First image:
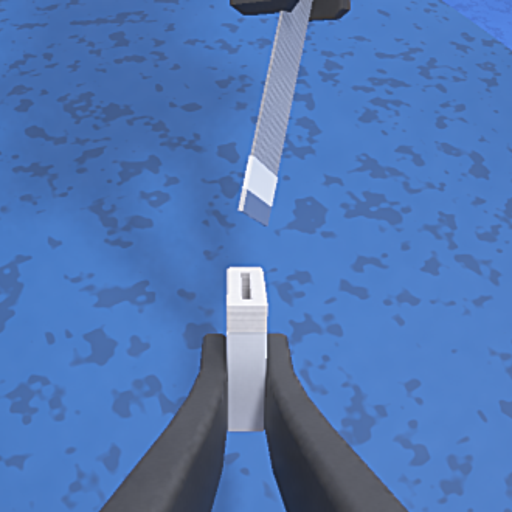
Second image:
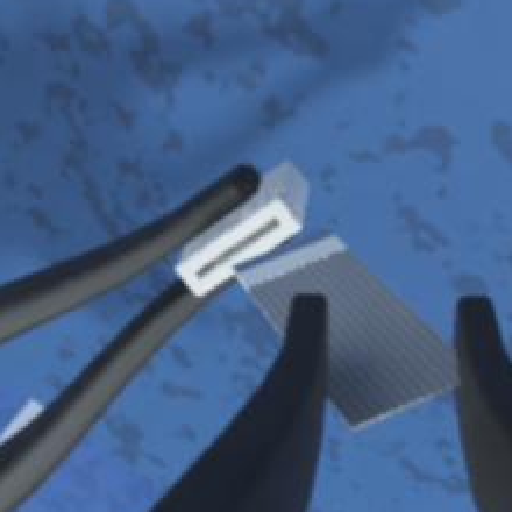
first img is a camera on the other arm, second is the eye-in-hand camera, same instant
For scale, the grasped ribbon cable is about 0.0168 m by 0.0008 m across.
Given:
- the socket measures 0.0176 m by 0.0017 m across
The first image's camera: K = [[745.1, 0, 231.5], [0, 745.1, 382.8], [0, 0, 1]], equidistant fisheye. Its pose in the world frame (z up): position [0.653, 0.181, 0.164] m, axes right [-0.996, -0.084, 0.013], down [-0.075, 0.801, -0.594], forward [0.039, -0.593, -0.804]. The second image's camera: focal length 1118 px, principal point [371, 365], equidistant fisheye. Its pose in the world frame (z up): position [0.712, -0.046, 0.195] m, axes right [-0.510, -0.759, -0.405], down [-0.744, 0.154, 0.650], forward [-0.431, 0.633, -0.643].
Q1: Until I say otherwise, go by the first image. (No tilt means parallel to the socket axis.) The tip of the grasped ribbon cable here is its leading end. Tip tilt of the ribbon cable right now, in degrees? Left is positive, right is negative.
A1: +11°

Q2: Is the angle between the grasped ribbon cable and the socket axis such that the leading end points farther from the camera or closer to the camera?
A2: Closer

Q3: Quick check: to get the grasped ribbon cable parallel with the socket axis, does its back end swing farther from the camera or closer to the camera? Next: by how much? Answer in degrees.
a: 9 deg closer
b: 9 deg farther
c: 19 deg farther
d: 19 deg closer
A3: d

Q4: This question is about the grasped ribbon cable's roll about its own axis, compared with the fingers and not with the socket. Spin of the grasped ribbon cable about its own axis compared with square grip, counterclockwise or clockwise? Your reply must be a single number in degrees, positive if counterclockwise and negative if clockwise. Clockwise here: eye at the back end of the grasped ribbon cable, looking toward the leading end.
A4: 16

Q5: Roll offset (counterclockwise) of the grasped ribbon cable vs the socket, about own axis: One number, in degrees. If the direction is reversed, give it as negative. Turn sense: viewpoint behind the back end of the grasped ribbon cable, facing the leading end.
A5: -20

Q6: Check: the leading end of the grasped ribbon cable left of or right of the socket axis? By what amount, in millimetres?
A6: Right, 1.3 mm

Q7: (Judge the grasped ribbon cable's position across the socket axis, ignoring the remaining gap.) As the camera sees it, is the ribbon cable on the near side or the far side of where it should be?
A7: the far side

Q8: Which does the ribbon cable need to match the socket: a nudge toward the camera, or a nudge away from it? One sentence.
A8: It needs a nudge toward the camera.
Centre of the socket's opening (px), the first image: [245, 283]
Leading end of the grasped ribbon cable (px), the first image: [253, 218]
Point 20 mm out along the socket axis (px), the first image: [246, 171]
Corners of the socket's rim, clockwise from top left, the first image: [240, 270], [249, 270], [251, 298], [241, 298]
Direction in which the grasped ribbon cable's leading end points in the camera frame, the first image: [-0.20, 0.98, 0.10]
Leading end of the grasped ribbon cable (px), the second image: [279, 248]
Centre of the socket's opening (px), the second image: [237, 248]
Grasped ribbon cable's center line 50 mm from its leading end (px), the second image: [396, 379]
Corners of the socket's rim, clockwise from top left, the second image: [194, 272], [275, 217], [281, 225], [200, 279]
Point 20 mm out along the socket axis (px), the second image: [221, 295]
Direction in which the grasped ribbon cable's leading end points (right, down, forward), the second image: [-0.36, -0.41, 0.84]
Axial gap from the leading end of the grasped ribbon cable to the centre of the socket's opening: 9.9 mm
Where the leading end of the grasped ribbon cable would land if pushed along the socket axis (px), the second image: [284, 227]
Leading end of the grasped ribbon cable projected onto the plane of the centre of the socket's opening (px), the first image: [253, 270]
